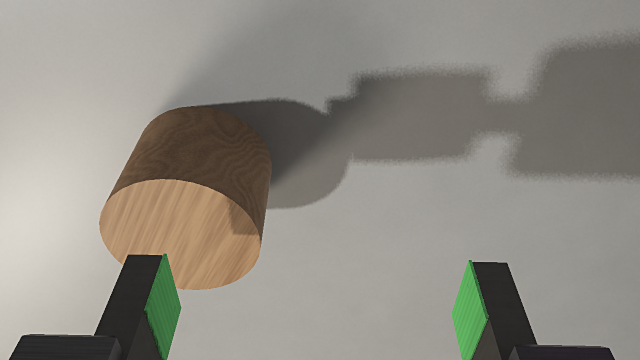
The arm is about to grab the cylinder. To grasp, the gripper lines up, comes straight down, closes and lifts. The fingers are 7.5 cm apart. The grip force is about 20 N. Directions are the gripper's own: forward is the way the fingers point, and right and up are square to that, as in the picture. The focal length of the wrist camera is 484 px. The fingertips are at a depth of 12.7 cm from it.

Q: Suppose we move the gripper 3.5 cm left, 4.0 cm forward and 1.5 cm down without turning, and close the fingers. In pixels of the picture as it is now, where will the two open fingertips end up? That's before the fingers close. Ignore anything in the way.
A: [108, 214] and [324, 219]

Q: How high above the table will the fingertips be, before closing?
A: 2.6 cm

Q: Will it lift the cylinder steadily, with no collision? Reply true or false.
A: true
